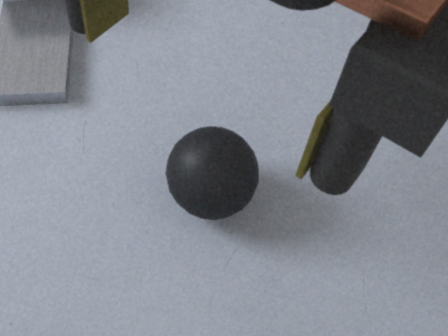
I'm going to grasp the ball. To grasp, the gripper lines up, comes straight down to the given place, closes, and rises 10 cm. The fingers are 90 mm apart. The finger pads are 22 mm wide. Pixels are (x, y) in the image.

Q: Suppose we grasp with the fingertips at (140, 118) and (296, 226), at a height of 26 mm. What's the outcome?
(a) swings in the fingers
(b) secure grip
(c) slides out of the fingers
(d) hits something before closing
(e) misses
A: b
